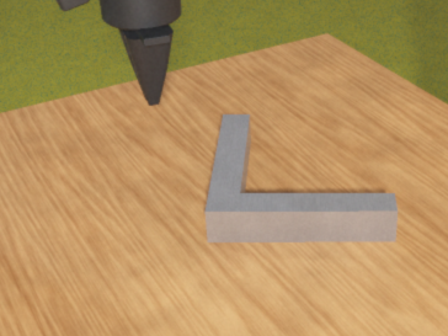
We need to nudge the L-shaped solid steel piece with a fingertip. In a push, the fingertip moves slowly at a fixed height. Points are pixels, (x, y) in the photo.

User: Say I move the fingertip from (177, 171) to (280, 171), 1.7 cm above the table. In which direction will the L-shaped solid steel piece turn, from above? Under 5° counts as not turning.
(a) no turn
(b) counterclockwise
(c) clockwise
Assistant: c
